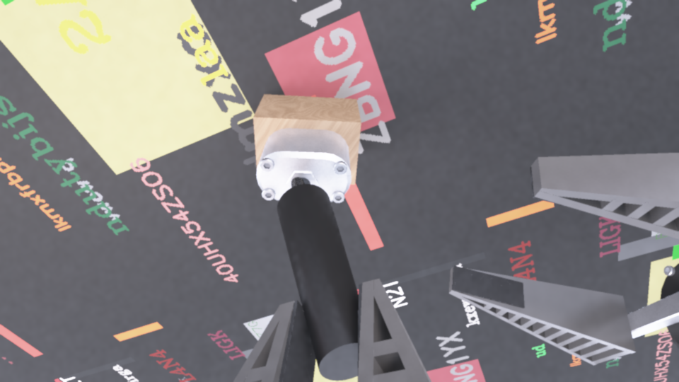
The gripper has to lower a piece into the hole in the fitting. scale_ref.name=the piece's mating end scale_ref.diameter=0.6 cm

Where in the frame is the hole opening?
[302, 184]
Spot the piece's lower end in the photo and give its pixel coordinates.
[297, 182]
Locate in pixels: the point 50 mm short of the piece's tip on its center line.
[318, 257]
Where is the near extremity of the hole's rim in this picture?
[303, 177]
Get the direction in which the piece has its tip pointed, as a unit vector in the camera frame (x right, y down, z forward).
[-0.23, -0.52, 0.82]
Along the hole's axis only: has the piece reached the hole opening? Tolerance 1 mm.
Yes
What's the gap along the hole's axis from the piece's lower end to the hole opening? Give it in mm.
1 mm
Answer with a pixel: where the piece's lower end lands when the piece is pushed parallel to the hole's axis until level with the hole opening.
[297, 181]
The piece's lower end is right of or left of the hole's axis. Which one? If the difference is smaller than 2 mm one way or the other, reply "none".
Left
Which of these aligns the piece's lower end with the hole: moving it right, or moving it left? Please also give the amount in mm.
Right, 2 mm
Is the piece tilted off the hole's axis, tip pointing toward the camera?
No
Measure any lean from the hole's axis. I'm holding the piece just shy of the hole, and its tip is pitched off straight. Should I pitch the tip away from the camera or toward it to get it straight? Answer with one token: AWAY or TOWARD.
TOWARD
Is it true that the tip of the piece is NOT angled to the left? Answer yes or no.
no
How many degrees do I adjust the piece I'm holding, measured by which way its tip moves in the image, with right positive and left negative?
12°
